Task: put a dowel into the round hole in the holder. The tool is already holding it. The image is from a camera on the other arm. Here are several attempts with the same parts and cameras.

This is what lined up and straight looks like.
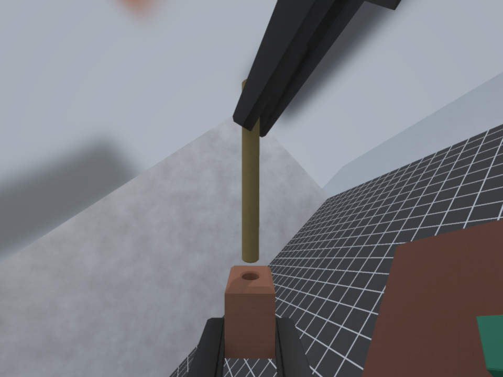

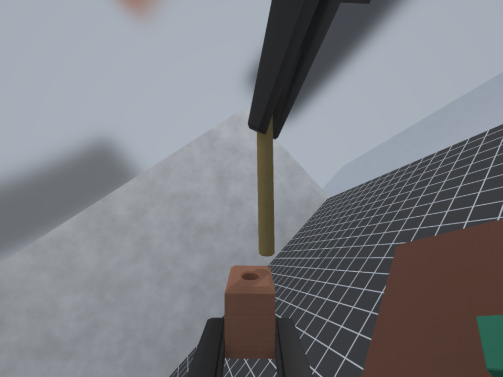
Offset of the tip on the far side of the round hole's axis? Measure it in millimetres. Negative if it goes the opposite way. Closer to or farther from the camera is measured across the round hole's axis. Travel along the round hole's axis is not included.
7

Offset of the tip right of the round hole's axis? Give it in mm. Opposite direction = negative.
6
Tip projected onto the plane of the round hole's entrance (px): (266, 268)
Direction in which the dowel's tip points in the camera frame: [0.02, 1.00, 0.04]

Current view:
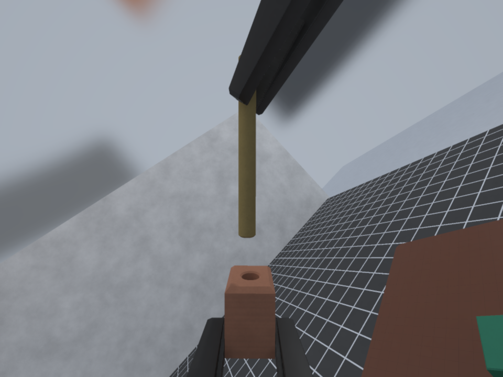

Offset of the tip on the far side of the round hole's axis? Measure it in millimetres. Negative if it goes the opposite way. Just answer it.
0

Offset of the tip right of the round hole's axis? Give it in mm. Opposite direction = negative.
-1
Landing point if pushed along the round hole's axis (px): (247, 274)
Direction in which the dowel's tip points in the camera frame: [0.00, 1.00, 0.04]

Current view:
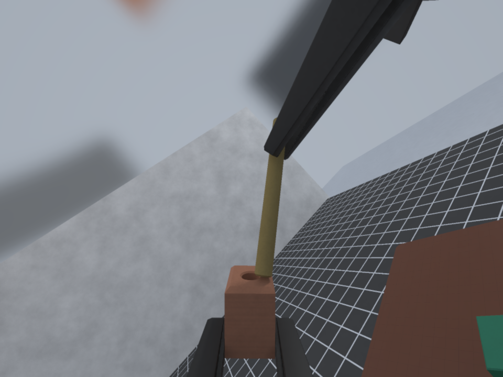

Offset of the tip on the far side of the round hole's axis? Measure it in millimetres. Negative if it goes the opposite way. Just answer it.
-3

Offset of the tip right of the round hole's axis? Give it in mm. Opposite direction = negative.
5
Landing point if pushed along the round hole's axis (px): (263, 279)
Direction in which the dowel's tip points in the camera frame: [-0.13, 0.95, -0.29]
